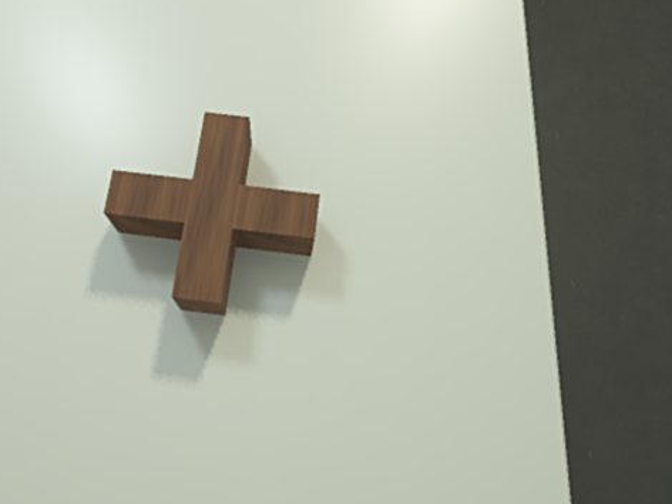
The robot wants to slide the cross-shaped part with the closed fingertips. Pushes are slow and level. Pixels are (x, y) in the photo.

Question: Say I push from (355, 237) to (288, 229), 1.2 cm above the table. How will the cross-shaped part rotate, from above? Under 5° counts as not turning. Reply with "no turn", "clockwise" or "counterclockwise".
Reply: no turn
